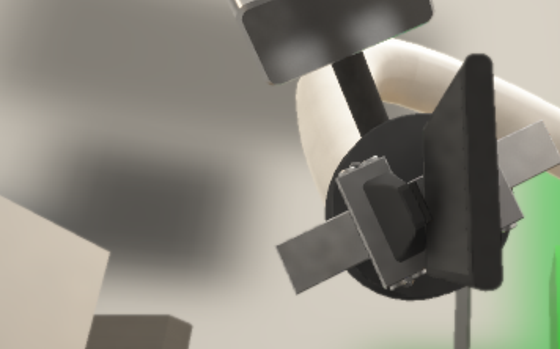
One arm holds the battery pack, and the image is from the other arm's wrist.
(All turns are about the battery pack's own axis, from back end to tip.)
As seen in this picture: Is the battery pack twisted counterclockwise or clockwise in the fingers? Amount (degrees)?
Clockwise, 23 deg
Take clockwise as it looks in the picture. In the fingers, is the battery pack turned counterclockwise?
No
